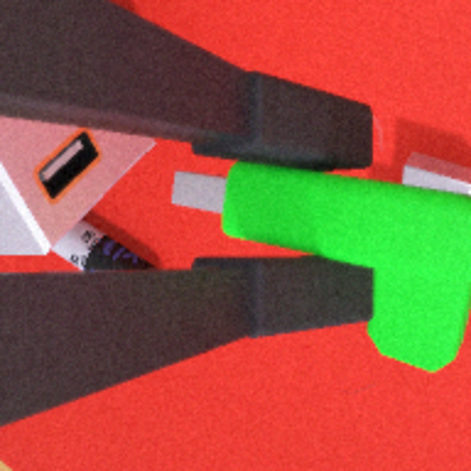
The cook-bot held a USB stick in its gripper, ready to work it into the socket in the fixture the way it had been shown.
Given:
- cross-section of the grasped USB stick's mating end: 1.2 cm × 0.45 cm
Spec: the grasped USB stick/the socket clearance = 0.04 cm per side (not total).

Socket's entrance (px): (68, 164)
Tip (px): (202, 189)
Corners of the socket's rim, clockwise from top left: (35, 173), (85, 129), (99, 155), (51, 200)
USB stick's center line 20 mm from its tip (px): (319, 210)
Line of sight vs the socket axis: 40.1°
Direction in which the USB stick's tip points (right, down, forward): [-0.79, -0.17, 0.58]
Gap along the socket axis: 26.9 mm
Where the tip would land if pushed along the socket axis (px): (76, 199)
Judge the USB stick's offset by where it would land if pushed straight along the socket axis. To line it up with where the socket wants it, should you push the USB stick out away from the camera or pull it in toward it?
Pull in
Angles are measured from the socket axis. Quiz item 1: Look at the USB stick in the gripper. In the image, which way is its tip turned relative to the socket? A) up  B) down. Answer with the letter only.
A
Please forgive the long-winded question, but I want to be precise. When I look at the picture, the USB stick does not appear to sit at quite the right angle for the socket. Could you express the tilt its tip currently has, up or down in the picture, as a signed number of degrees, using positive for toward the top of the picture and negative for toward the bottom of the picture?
+10.1°
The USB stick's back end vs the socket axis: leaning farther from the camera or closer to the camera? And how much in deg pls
3.9° closer
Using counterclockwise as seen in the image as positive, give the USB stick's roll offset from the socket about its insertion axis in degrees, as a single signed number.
-38.6
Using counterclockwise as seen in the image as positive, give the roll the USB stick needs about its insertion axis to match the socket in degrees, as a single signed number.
38.6
